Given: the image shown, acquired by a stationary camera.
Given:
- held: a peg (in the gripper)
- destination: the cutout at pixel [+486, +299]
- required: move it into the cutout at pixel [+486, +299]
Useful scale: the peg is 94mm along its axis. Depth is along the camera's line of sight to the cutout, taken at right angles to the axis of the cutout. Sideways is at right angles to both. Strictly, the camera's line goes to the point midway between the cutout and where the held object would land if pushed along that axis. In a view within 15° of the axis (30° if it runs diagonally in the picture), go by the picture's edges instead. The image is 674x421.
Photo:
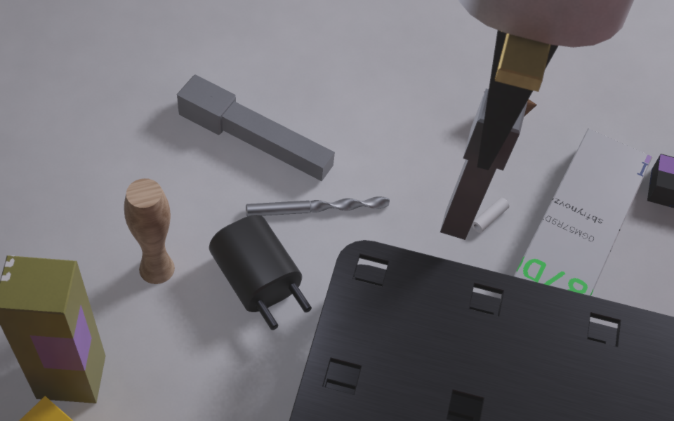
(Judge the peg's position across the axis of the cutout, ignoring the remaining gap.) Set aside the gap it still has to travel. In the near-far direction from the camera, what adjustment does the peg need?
Move it nearer the camera.
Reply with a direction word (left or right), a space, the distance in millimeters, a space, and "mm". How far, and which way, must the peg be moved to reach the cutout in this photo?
right 26 mm
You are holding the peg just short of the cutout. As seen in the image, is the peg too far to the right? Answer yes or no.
No
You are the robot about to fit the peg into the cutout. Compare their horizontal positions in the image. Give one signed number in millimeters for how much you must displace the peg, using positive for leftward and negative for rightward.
-26 mm
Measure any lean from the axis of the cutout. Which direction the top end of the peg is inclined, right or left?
It is inclined to the right.
